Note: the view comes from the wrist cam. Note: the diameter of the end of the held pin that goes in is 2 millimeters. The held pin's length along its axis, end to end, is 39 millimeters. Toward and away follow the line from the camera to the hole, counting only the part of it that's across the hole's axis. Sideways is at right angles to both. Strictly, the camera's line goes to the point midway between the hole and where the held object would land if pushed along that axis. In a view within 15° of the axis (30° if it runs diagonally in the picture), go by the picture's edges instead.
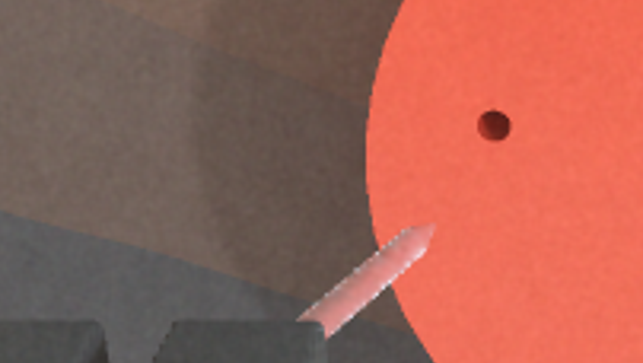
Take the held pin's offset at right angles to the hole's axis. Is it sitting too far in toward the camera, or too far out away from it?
Too far in toward the camera

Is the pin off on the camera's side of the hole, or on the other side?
the camera's side

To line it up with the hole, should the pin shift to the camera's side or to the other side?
the other side

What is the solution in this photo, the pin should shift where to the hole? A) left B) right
B

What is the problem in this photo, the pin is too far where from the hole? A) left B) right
A

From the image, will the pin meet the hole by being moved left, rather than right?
No

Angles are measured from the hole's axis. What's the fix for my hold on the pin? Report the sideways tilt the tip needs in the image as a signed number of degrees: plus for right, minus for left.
-14°

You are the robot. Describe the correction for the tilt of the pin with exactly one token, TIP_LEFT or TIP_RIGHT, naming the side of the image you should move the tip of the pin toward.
TIP_LEFT
